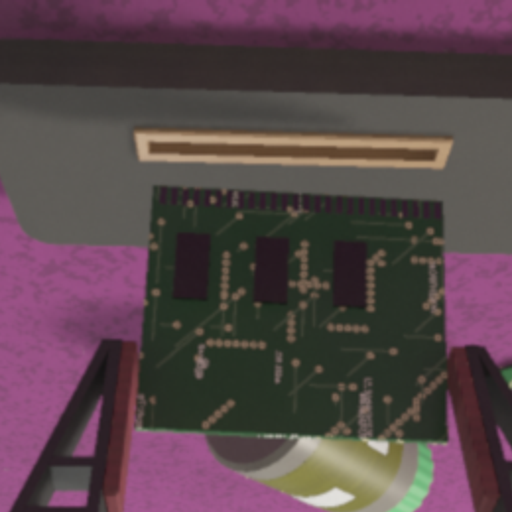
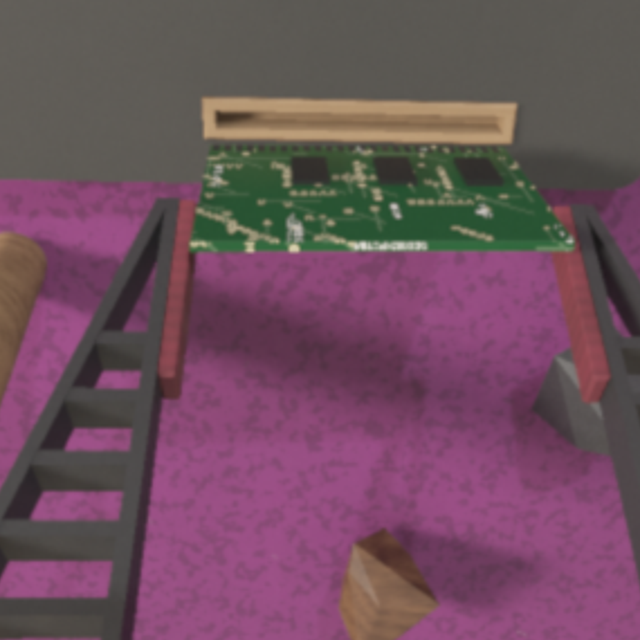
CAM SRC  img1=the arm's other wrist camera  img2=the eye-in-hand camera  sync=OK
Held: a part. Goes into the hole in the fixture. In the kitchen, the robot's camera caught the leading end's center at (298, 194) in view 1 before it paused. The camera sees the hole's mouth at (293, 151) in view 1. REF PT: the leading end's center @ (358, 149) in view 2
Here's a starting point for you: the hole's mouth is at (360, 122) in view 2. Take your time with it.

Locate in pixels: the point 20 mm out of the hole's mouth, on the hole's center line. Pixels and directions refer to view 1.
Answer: (295, 241)

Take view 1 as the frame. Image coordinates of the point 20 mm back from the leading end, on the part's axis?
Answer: (296, 294)

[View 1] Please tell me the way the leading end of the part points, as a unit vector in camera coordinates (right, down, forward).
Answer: [0.03, -0.97, 0.25]

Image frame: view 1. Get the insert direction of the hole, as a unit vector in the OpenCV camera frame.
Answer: [-0.01, -0.95, 0.33]

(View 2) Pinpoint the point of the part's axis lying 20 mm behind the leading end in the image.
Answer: (368, 185)

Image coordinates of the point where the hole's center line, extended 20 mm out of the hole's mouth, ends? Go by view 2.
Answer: (365, 161)

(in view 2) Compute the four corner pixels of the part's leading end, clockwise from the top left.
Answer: (214, 144), (499, 146), (499, 155), (214, 153)

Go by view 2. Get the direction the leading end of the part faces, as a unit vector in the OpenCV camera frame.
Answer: [-0.07, -0.48, 0.88]

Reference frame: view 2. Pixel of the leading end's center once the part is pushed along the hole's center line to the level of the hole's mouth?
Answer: (356, 129)

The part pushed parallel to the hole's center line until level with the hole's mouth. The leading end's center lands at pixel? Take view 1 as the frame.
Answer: (297, 146)

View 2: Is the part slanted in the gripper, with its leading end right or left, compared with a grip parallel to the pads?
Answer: left

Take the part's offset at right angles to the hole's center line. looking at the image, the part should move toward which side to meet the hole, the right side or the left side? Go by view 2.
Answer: the right side

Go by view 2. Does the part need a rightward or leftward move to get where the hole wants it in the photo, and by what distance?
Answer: Rightward, 1 mm

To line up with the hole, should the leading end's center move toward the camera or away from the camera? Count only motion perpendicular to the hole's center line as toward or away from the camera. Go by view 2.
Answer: toward

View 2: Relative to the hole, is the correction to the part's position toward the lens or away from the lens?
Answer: Toward the lens

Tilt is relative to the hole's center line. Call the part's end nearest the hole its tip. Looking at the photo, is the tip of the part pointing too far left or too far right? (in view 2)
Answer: It's pointing too far left.

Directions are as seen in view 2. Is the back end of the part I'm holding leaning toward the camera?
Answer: Yes.

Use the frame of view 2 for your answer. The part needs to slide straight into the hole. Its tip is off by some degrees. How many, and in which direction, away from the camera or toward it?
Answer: 4 degrees, away from the camera.

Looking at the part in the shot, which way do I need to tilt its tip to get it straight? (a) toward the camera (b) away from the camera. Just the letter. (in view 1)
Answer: b

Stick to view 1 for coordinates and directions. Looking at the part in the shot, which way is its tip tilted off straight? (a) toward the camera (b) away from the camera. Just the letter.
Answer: a
